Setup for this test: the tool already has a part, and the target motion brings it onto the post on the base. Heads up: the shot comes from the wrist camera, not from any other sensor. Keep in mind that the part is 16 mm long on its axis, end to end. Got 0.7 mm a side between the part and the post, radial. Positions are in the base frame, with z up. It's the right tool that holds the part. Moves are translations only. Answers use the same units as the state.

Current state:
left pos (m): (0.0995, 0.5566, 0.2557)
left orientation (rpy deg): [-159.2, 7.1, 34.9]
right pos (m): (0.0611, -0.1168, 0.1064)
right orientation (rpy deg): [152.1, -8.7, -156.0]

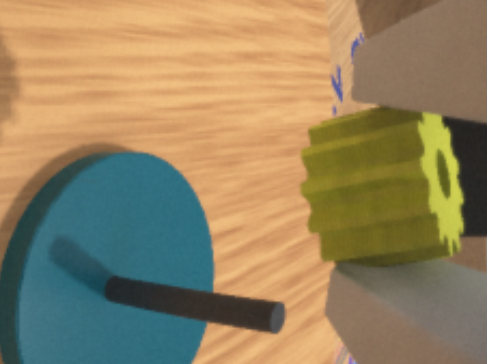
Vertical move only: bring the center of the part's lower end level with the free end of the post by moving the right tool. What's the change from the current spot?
(0.0000, 0.0000, -0.0124)
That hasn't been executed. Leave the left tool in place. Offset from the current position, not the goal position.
(0.0000, 0.0000, 0.0000)
